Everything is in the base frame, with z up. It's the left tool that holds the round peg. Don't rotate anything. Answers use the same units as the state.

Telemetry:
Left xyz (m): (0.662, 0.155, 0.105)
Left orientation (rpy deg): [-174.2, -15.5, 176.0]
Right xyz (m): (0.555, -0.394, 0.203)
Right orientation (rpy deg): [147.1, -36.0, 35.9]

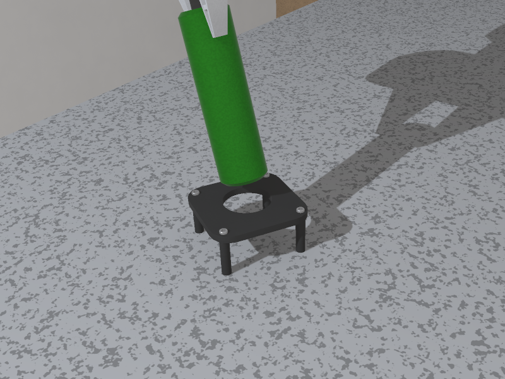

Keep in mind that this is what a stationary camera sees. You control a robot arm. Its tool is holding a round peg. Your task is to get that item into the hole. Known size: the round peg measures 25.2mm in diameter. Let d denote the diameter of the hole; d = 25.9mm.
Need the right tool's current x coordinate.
0.555 m

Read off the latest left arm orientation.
[-174.2, -15.5, 176.0]

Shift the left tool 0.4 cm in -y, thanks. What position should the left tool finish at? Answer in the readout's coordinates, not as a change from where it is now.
(0.662, 0.151, 0.105)
